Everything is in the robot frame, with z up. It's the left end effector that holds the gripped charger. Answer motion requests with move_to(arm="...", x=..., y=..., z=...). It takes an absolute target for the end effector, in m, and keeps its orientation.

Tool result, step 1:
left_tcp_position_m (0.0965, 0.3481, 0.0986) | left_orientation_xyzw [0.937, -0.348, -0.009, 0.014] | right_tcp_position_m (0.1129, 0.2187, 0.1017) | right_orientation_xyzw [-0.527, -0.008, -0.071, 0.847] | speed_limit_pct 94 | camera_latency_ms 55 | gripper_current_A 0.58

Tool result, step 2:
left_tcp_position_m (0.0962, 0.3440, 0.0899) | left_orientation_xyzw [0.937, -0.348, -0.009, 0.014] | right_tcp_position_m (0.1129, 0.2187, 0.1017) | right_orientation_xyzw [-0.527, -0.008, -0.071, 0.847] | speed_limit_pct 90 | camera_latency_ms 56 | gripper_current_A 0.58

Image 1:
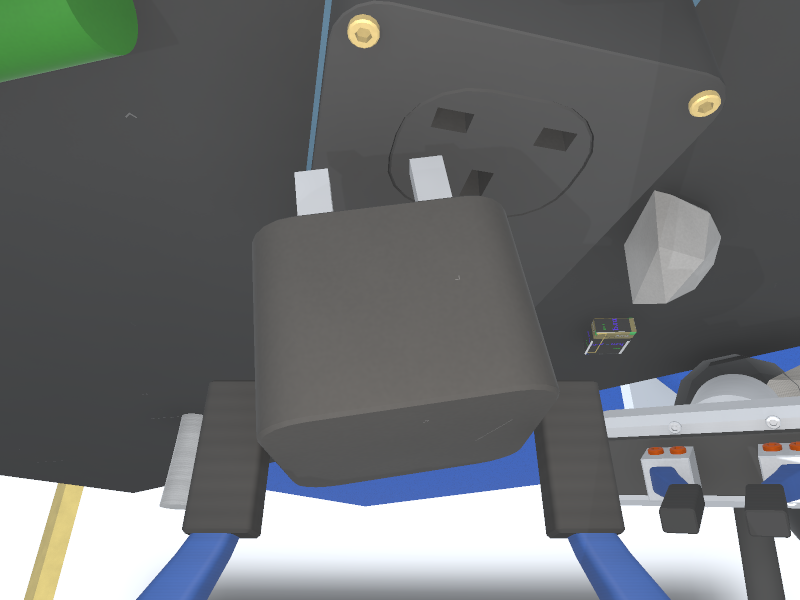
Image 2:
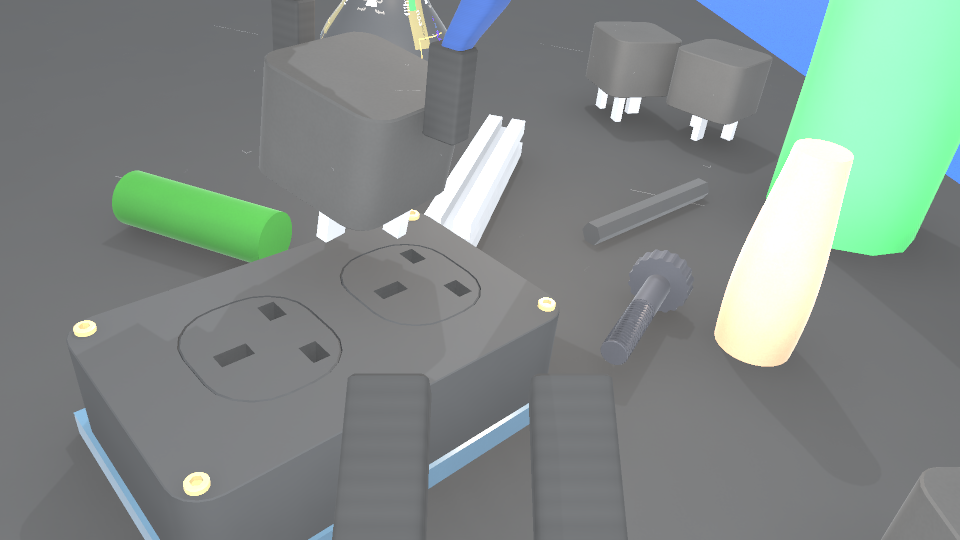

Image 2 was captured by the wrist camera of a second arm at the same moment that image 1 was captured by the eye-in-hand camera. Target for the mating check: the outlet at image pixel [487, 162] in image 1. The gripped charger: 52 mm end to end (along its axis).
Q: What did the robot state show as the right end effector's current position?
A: (0.1129, 0.2187, 0.1017)
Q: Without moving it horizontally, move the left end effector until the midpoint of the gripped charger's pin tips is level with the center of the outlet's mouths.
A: move_to(arm="left", x=0.0962, y=0.3440, z=0.0801)
